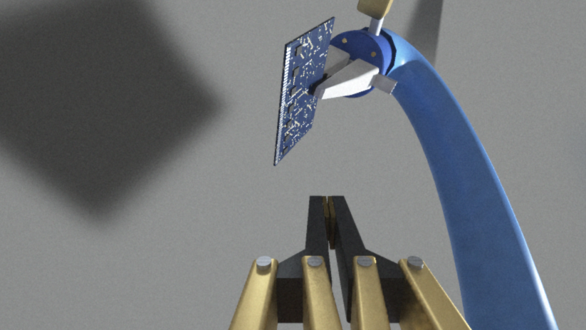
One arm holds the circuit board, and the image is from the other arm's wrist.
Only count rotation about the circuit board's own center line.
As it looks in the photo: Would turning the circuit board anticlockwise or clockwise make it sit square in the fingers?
clockwise
